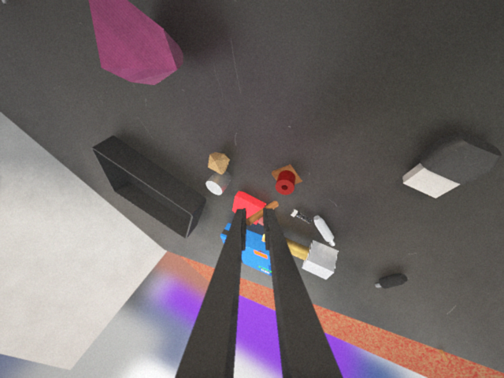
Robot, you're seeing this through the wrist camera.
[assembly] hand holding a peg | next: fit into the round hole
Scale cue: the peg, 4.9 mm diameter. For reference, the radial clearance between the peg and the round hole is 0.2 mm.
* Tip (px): (275, 203)
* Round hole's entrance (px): (284, 187)
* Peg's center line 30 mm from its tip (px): (247, 222)
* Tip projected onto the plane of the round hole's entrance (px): (279, 186)
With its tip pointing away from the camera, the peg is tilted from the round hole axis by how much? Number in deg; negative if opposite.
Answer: 6
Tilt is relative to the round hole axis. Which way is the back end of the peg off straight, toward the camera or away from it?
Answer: Toward the camera, by 6°.
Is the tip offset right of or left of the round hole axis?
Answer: Left
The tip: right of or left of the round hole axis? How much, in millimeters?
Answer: Left, 3.9 mm
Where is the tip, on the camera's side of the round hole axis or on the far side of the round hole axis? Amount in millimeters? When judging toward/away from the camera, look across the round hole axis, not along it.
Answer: Far side, 0.4 mm
